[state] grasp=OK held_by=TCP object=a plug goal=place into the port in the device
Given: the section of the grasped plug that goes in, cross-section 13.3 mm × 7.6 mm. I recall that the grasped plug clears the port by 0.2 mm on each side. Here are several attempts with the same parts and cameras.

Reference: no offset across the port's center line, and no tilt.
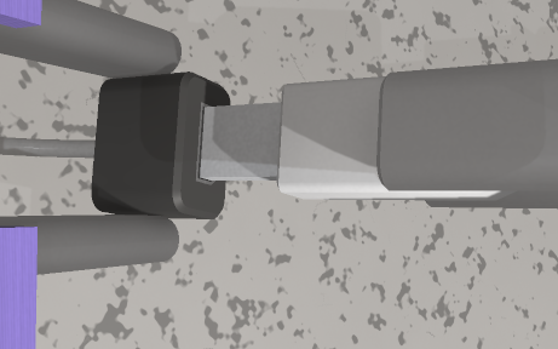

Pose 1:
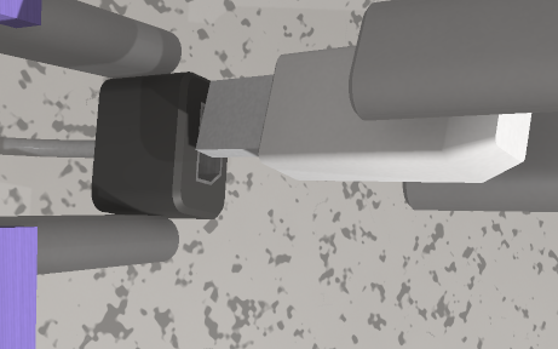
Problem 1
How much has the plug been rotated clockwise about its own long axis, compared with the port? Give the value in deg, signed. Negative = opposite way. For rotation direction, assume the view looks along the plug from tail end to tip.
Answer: 8
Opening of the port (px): (210, 145)
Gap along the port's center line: 3 mm

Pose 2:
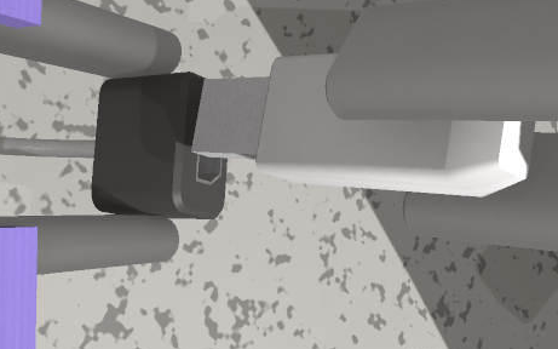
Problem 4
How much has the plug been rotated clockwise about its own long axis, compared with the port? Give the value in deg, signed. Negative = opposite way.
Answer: 3
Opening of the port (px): (210, 145)
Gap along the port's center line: 4 mm

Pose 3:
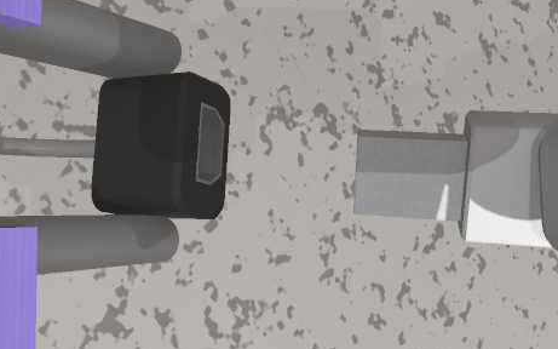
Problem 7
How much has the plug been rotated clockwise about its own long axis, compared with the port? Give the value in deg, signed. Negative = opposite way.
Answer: -26
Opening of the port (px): (210, 145)
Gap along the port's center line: 30 mm

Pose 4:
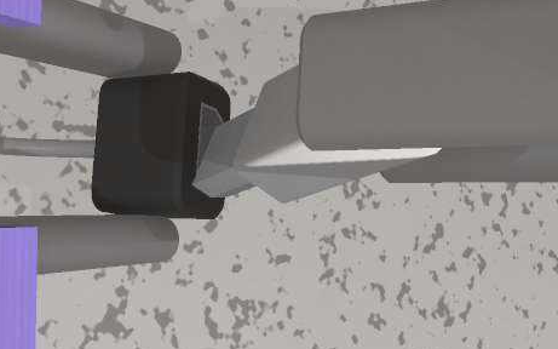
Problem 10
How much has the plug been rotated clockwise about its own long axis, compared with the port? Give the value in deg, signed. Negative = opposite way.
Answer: 27
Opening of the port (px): (210, 145)
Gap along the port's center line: 2 mm
